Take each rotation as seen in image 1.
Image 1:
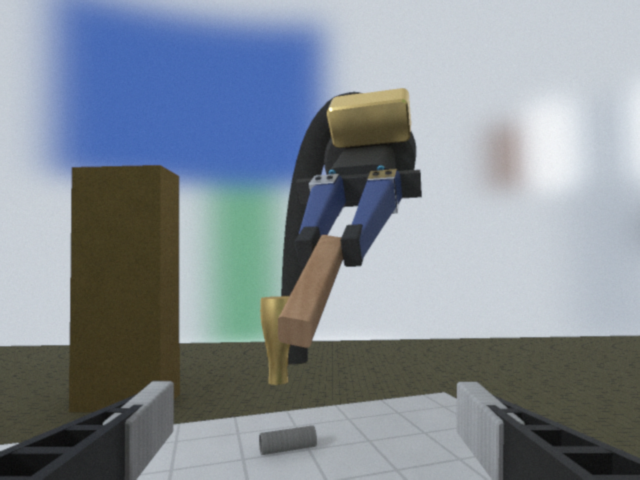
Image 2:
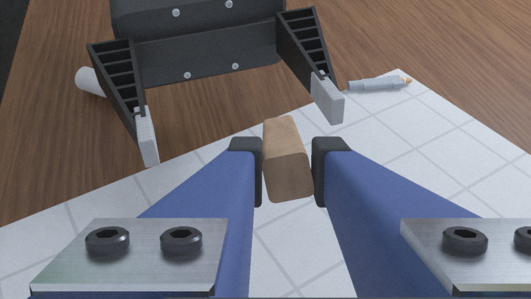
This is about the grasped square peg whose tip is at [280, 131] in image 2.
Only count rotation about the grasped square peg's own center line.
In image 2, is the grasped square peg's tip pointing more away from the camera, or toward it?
Away
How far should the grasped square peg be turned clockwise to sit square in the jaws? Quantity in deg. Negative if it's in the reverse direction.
-12
